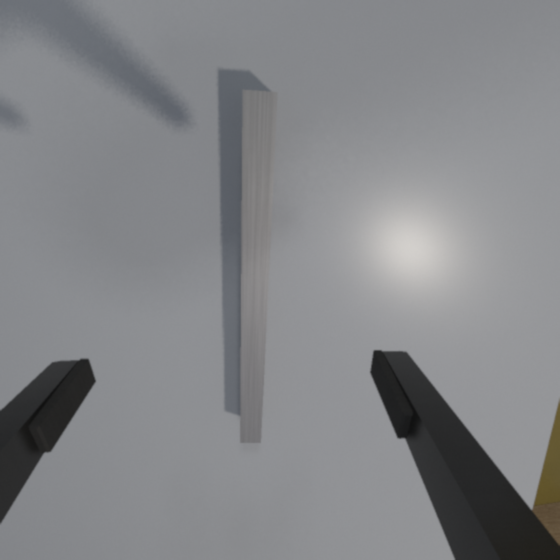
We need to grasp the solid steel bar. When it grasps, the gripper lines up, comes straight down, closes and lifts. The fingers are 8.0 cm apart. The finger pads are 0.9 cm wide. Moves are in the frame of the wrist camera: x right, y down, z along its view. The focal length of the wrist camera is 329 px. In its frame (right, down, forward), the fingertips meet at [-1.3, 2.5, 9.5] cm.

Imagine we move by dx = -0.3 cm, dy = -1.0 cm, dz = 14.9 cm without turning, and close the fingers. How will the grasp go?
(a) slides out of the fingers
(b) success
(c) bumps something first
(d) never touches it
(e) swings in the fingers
b
